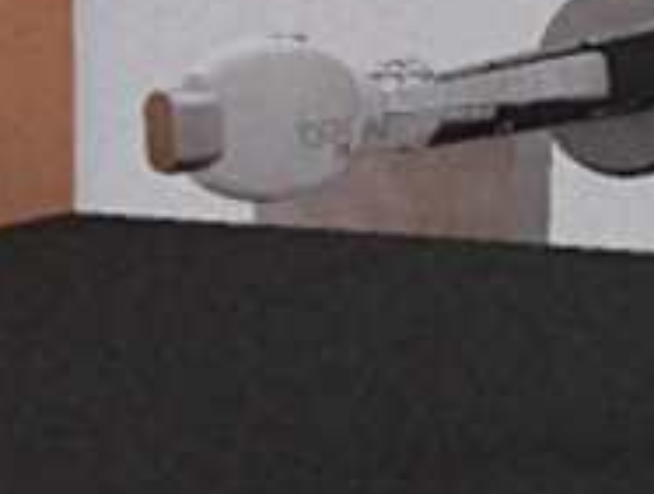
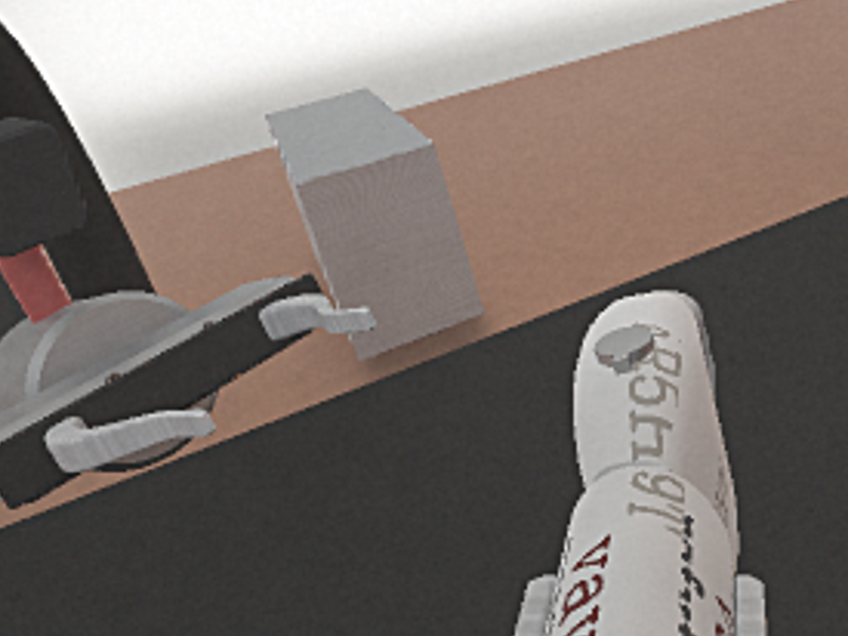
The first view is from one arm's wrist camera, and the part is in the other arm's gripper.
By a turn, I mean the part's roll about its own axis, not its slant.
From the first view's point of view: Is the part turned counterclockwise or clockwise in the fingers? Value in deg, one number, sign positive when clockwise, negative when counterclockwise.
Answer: 11
